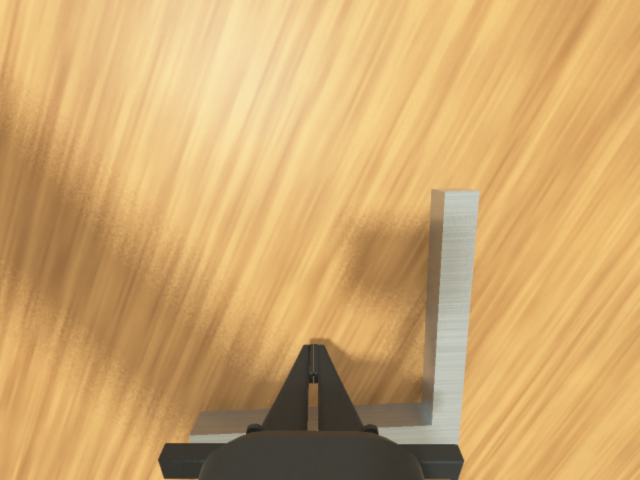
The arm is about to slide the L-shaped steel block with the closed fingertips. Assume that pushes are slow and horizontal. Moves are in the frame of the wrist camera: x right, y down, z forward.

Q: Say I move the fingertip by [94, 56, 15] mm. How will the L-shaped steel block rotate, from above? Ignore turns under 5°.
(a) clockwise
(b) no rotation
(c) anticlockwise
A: b

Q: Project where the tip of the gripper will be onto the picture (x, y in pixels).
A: [493, 445]

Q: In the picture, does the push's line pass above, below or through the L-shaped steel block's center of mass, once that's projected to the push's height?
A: Through it

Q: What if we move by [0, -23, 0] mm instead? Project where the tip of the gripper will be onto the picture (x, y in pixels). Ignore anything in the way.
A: [313, 300]
